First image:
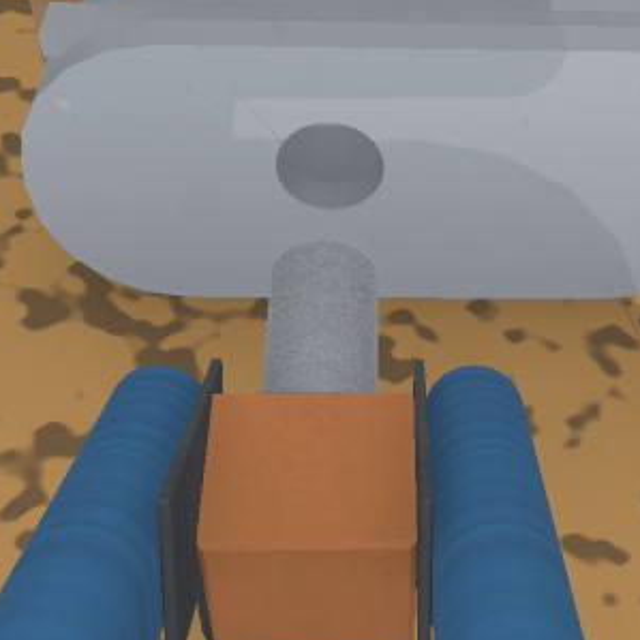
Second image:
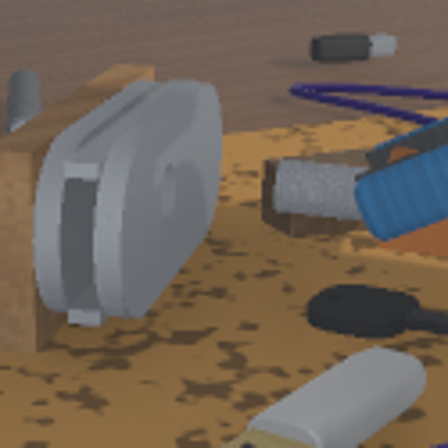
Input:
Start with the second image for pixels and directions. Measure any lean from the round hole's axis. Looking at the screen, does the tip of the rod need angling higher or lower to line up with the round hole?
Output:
Lower
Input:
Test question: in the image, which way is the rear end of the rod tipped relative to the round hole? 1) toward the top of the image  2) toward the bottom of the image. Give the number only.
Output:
2
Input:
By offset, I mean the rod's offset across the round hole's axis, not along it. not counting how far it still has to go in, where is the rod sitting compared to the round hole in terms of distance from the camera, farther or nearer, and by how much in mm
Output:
nearer, 0.6 mm
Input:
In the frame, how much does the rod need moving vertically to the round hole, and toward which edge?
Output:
3.3 mm, toward the bottom edge
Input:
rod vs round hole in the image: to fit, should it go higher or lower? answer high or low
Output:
low
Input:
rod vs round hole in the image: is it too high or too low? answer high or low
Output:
high
